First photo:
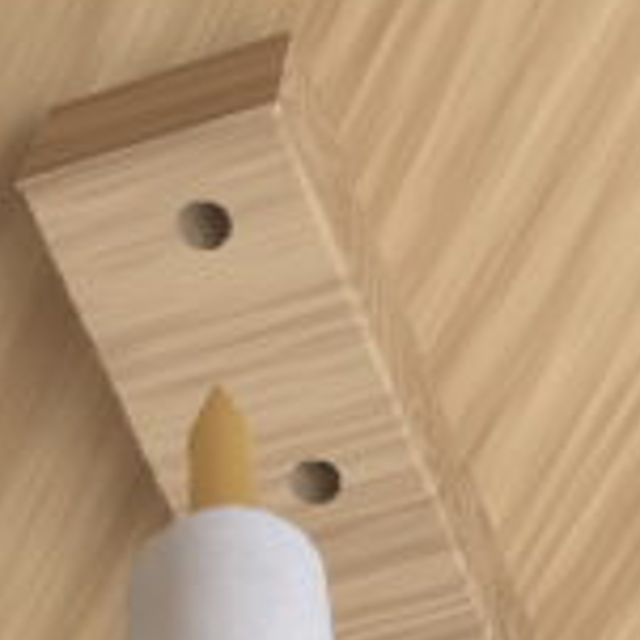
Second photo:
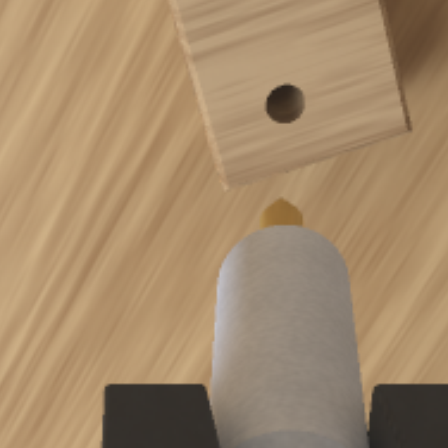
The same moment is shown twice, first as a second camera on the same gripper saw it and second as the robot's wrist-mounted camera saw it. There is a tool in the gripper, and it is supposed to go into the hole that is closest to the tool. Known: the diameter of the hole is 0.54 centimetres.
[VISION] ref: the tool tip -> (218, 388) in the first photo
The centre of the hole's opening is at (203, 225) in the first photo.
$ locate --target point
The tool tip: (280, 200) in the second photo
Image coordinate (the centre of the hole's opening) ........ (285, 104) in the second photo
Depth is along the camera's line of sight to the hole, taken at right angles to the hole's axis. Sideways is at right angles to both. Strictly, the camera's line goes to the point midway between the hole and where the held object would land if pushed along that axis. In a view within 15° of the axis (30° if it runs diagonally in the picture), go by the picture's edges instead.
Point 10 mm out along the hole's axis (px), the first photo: (190, 277)
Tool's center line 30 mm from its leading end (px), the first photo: (228, 628)
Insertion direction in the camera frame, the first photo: [0.00, -0.36, 0.93]
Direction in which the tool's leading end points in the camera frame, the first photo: [-0.14, -0.35, 0.93]
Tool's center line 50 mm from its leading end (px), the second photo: (285, 387)
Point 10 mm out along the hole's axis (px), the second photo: (297, 126)
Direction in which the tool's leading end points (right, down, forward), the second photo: [0.14, -0.50, 0.85]
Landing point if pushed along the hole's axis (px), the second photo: (245, 120)
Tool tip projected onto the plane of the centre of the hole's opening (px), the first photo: (257, 204)
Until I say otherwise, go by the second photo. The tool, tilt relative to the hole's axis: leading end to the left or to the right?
Right
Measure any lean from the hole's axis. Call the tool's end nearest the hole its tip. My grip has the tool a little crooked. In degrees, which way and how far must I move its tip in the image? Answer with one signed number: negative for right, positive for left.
7°
